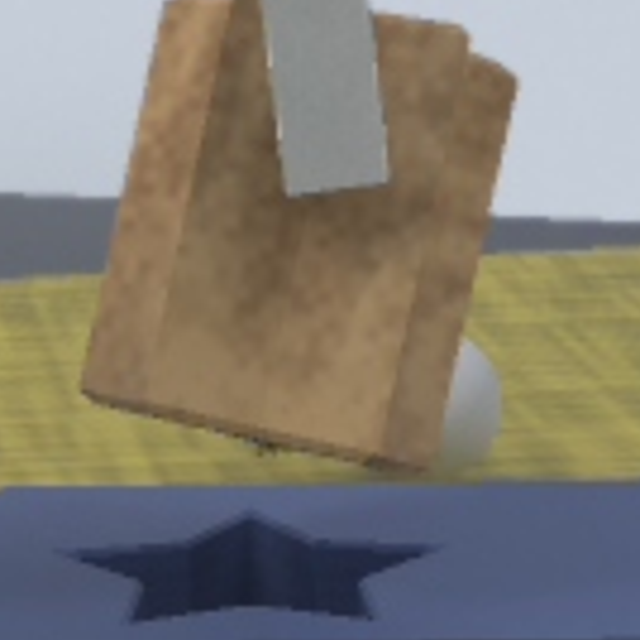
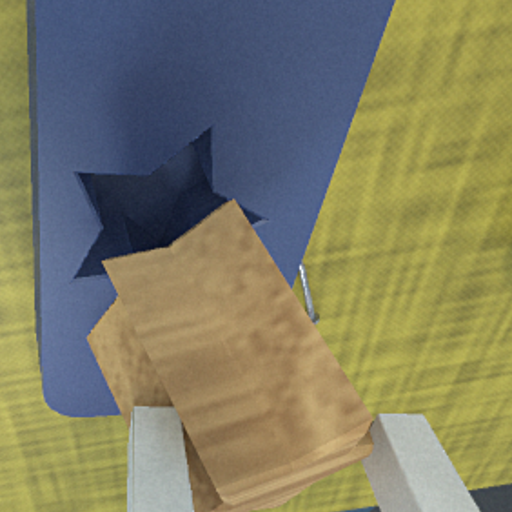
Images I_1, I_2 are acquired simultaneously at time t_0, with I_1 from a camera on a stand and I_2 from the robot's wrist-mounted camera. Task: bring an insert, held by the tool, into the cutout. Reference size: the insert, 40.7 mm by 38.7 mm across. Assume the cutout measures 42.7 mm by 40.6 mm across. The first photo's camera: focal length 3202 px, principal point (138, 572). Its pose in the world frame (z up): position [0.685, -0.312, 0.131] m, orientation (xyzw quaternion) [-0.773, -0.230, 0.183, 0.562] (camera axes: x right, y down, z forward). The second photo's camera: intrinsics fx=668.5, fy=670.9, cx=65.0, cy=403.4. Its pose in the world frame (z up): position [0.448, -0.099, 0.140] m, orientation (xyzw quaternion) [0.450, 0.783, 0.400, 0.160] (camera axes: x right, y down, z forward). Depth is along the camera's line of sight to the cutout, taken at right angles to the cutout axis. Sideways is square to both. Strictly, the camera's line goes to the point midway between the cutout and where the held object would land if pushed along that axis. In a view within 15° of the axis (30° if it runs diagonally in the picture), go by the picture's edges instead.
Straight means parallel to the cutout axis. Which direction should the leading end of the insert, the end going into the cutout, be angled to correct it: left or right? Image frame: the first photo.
right
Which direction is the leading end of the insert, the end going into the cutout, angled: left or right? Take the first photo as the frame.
left
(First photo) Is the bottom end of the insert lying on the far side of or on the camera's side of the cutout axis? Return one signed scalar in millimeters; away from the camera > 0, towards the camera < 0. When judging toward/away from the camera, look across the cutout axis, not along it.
-1.0
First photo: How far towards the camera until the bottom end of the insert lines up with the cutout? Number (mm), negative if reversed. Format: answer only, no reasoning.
-1.0
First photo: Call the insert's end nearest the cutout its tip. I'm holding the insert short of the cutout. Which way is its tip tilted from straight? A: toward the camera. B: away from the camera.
A
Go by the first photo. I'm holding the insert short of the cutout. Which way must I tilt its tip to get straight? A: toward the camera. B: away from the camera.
B
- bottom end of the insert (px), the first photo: (254, 439)
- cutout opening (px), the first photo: (250, 568)
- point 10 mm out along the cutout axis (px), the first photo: (249, 481)
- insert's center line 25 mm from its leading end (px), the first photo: (303, 215)
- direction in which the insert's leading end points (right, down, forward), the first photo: [-0.22, 0.98, 0.03]
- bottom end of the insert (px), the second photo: (171, 275)
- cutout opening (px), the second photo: (161, 226)
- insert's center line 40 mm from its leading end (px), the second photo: (268, 452)
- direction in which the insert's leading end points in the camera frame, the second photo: [-0.36, -0.85, 0.39]
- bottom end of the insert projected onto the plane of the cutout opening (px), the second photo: (156, 229)
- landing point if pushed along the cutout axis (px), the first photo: (255, 571)
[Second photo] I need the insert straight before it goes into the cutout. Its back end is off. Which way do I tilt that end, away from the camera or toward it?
Toward the camera.
